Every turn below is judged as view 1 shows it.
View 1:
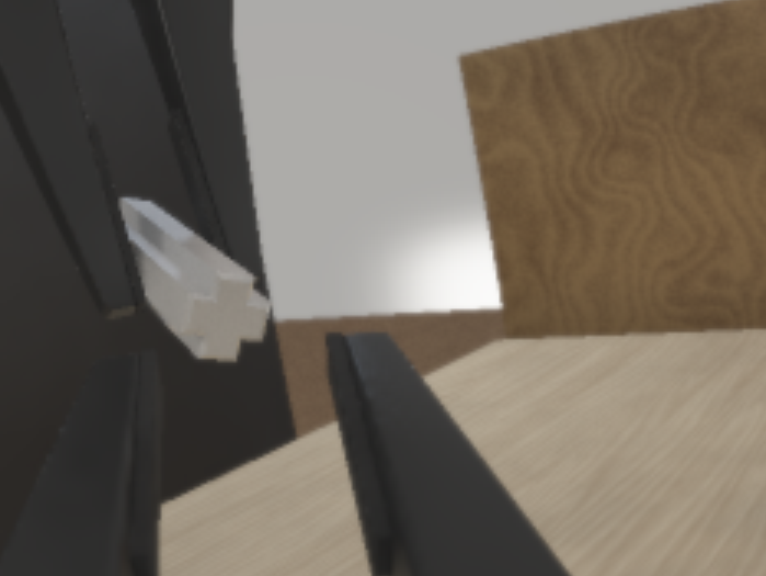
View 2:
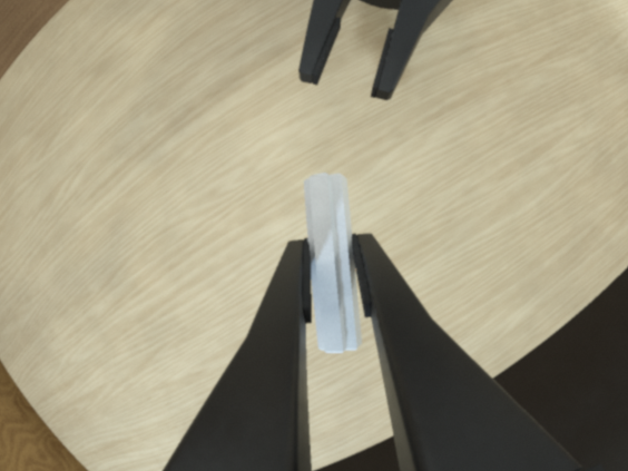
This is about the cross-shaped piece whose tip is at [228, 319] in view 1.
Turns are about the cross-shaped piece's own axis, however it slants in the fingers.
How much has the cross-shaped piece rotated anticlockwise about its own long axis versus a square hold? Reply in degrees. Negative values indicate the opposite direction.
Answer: -19.6

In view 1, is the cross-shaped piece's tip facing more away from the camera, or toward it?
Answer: toward
